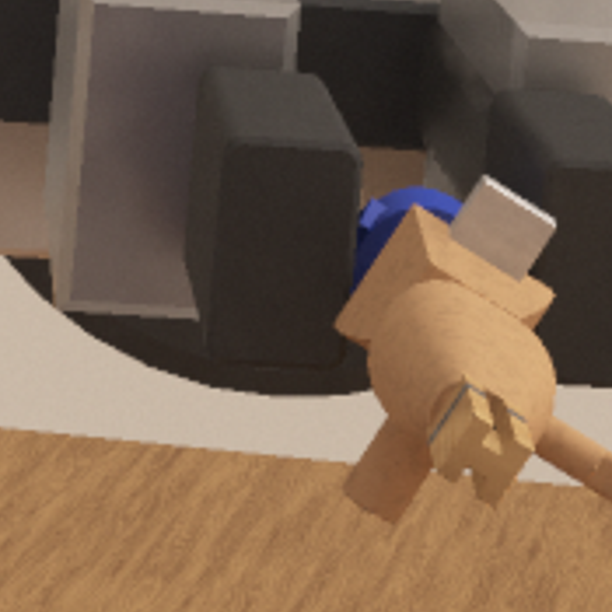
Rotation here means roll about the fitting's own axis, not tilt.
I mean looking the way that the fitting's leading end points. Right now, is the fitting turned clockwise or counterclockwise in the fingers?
counterclockwise
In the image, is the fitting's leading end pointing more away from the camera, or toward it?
toward
